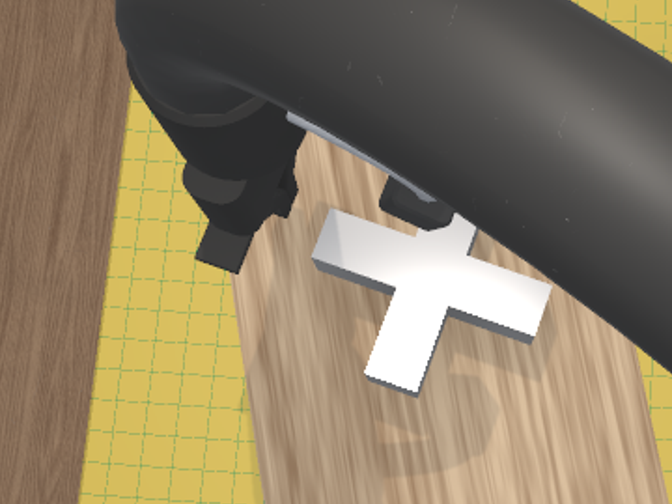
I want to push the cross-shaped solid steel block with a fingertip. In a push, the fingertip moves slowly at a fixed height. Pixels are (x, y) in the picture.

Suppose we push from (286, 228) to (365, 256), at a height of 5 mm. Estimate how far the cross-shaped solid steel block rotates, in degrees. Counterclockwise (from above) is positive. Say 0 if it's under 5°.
0
